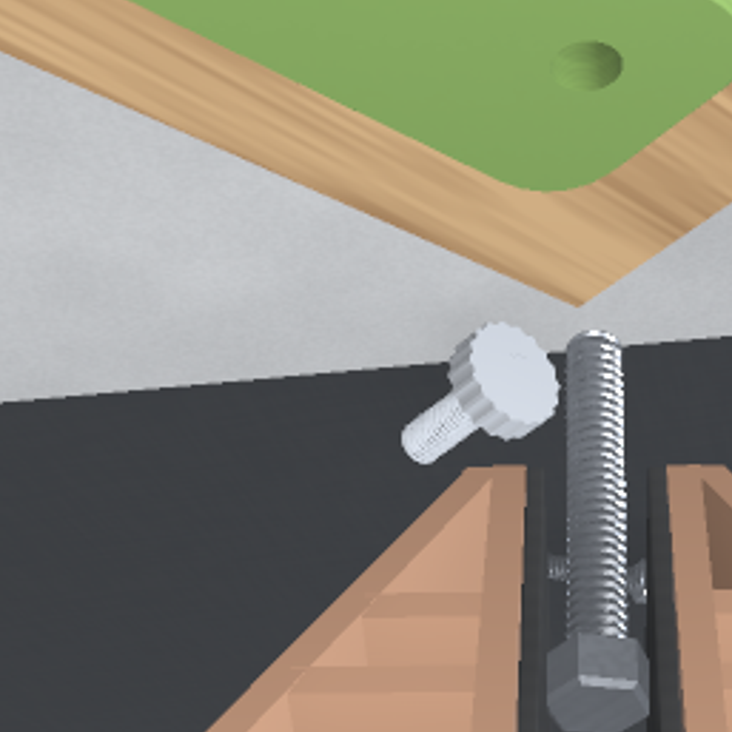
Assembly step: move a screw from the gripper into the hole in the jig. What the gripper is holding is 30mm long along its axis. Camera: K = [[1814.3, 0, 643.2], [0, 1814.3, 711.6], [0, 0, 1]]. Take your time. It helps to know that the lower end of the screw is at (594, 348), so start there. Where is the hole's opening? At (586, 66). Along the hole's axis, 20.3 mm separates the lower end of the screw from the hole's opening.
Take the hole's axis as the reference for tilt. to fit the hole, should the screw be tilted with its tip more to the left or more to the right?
left
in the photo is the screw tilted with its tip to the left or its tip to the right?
right
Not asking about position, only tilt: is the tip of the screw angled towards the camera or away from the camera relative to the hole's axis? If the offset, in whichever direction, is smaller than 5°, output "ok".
away
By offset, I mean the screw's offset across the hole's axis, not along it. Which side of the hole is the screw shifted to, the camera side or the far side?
The far side, 4.6 mm.
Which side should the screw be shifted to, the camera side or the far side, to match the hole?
The camera side, 4.6 mm.
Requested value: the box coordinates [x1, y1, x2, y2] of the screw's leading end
[566, 328, 621, 367]
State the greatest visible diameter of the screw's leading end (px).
55
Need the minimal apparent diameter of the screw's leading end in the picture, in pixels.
38
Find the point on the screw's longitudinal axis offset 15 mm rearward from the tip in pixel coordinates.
(595, 518)
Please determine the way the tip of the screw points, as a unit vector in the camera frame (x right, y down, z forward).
[-0.02, -0.85, 0.53]
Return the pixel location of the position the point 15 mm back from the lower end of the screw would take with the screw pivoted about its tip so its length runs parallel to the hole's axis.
(610, 542)
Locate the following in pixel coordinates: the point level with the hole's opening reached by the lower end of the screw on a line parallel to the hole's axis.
(574, 110)
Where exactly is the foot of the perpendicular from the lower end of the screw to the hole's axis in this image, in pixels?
(607, 310)
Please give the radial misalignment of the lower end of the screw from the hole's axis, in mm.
4.7
